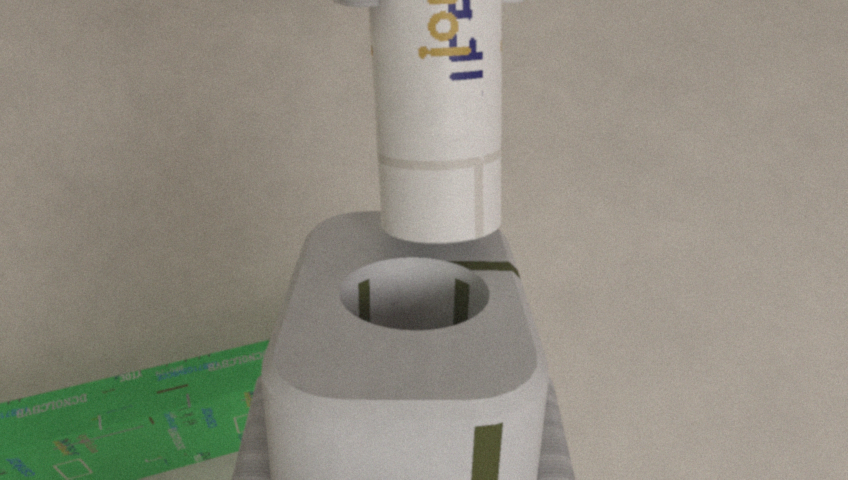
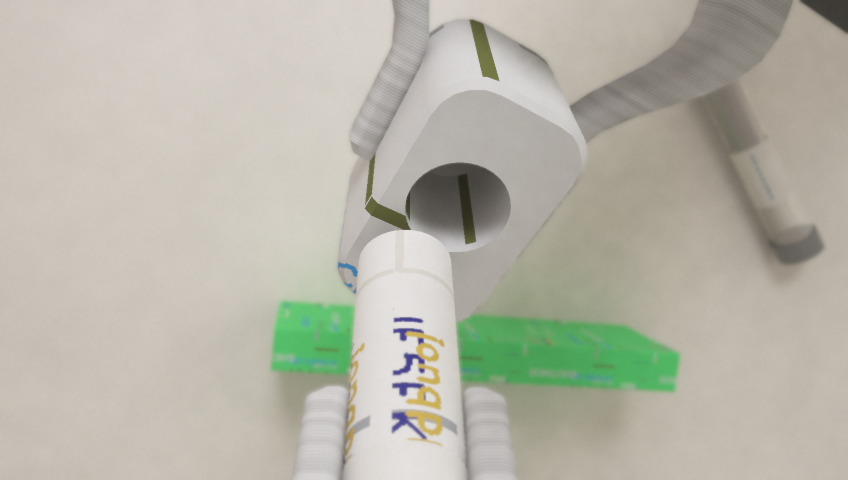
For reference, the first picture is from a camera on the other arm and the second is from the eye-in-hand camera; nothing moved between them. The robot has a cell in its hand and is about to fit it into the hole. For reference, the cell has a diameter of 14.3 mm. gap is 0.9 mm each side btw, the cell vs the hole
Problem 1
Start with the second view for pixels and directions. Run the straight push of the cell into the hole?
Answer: No. Swing the cell's back end 5.8° nearer to the camera, pivoting on its tip. Shift the cell 8 mm to the right and 8 mm nearer to the camera. Then slide it straight in.
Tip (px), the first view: (441, 225)
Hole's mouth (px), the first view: (414, 290)
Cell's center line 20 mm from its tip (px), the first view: (436, 53)
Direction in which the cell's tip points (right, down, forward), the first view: [0.04, 0.94, 0.34]
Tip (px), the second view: (404, 263)
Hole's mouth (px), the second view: (457, 209)
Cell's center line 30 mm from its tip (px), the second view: (404, 432)
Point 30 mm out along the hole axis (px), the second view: (472, 349)
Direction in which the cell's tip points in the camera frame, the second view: [-0.02, -0.66, 0.76]
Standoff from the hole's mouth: 3 mm
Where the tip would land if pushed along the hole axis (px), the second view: (405, 252)
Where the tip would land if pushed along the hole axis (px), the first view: (440, 247)
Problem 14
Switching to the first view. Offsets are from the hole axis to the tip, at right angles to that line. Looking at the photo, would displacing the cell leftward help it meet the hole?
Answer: Yes
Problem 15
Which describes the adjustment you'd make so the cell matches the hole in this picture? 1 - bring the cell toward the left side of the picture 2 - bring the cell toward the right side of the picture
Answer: 1
